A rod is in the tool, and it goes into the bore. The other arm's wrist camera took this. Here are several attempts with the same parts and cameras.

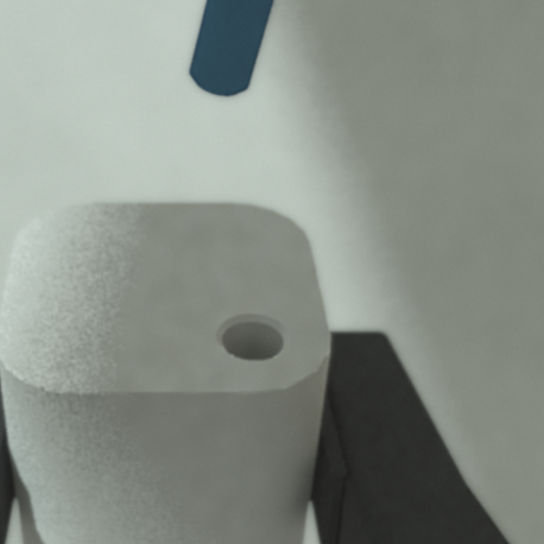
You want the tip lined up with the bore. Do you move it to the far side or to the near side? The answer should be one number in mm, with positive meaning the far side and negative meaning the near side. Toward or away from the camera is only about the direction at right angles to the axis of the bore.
+1.6
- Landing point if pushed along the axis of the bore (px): x=207, y=345
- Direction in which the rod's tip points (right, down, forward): [-0.21, 0.76, 0.61]

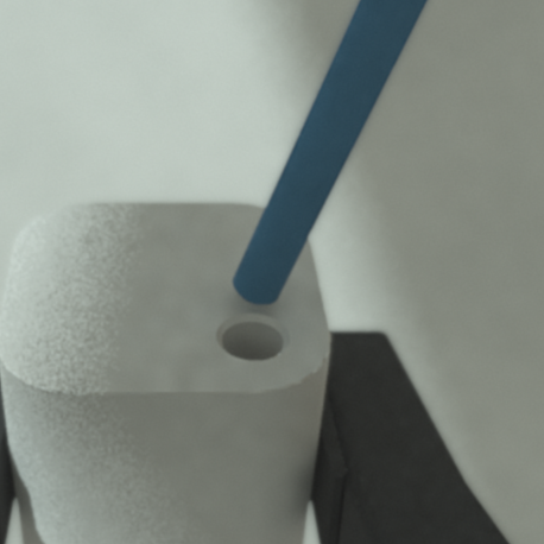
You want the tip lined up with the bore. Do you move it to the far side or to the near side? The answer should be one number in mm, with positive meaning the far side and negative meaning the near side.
-5.4
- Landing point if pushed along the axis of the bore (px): x=253, y=297
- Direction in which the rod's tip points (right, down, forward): [-0.28, 0.70, 0.66]

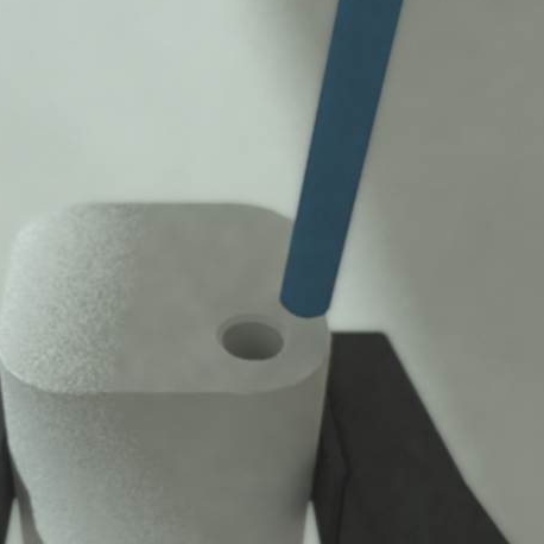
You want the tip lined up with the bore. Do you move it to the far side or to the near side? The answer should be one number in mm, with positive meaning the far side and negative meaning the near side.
-1.5
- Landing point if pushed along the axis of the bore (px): x=301, y=329
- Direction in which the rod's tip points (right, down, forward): [-0.09, 0.79, 0.61]

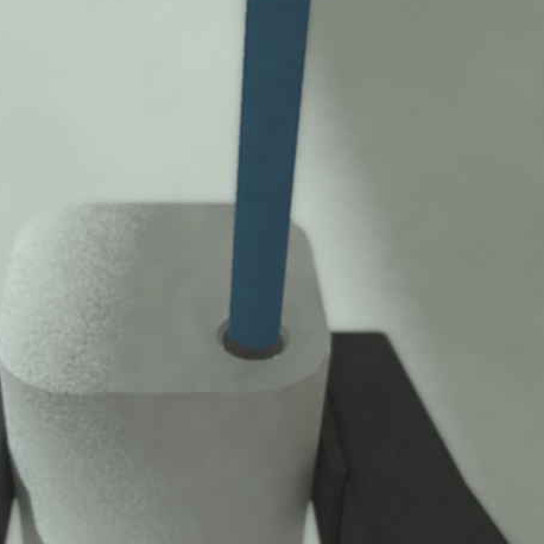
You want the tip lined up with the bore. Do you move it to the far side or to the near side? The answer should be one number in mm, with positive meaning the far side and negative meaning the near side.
+0.2
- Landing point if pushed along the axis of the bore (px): x=253, y=338
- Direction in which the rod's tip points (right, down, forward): [0.00, 0.79, 0.61]

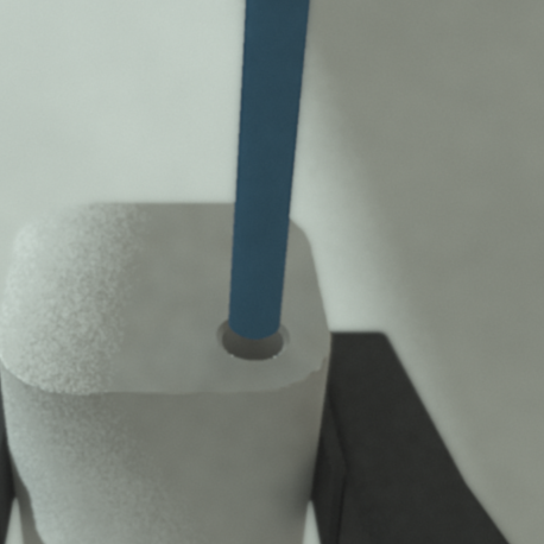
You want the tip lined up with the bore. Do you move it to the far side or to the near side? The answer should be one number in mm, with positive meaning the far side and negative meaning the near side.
0.0
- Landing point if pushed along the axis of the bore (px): x=253, y=336
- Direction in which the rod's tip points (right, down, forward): [0.00, 0.78, 0.62]

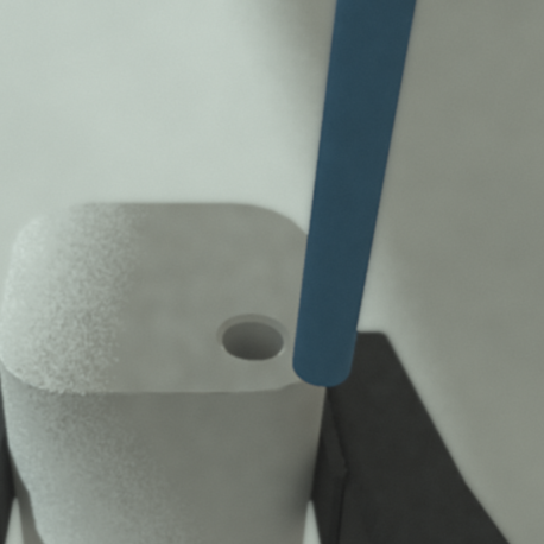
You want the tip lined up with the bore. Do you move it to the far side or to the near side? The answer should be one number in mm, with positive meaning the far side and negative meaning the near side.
+8.0
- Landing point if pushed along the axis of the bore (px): x=315, y=409
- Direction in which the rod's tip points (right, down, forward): [0.01, 0.72, 0.70]

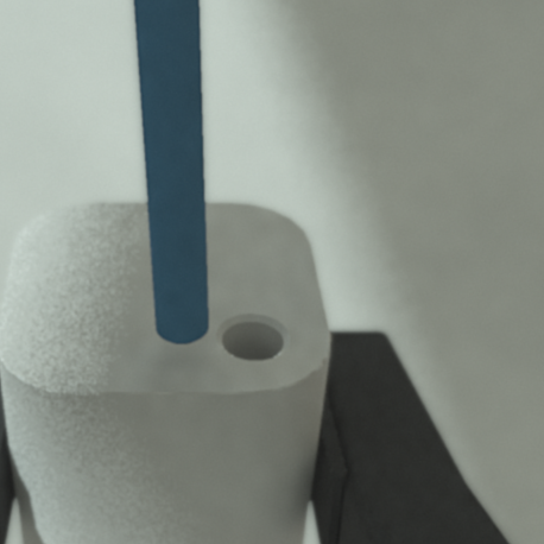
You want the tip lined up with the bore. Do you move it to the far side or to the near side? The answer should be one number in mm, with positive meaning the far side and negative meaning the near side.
+2.5
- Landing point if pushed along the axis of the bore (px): x=182, y=352
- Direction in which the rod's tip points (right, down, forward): [0.05, 0.79, 0.61]

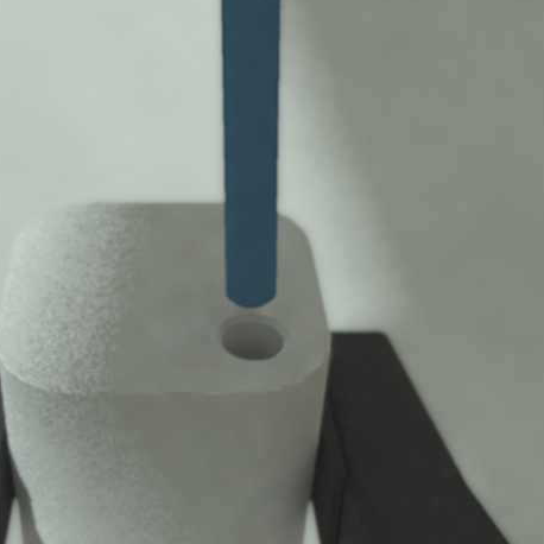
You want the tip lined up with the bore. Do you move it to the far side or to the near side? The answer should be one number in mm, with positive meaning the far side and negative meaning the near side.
-2.8
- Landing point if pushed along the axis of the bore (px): x=249, y=315
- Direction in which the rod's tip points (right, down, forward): [0.05, 0.84, 0.55]
